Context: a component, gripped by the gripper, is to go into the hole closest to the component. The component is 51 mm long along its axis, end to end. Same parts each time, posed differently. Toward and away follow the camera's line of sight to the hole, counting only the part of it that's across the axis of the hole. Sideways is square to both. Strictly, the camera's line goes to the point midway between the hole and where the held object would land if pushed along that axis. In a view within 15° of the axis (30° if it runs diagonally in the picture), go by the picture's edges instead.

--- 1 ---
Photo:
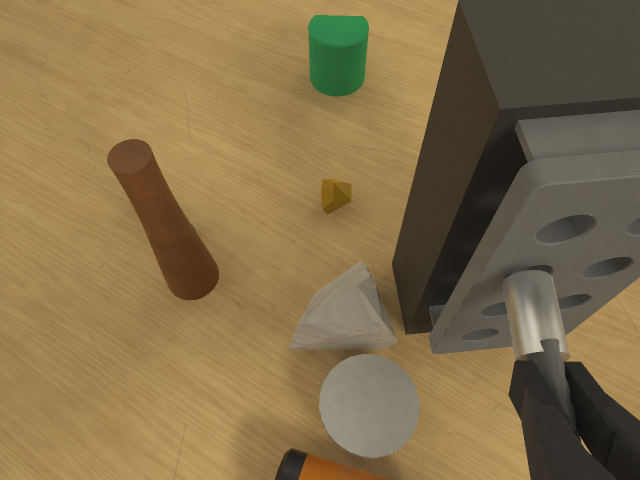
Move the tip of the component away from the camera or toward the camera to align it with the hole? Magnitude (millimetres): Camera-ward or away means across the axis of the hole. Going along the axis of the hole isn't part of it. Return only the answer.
Away, 6 mm
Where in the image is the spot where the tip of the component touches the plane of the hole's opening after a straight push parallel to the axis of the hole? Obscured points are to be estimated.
(523, 270)

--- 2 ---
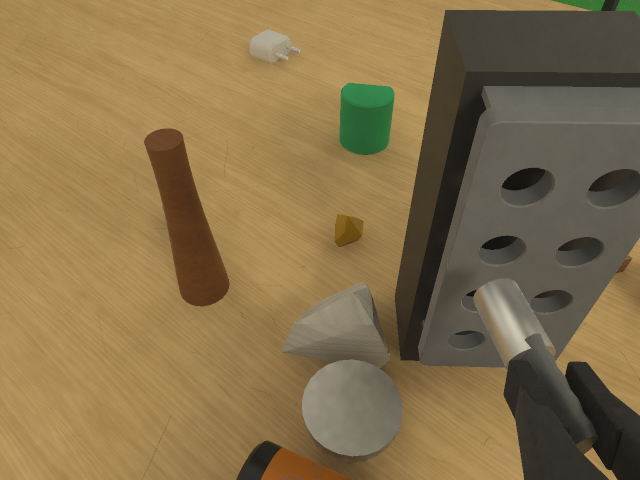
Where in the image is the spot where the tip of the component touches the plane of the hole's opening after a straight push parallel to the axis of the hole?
(484, 253)

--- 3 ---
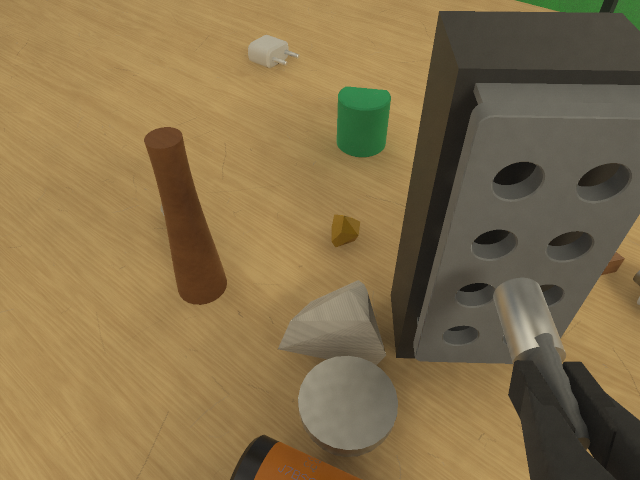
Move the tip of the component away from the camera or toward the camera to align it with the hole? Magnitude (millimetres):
Toward, 1 mm
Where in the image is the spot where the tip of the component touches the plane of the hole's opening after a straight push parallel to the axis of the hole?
(501, 246)
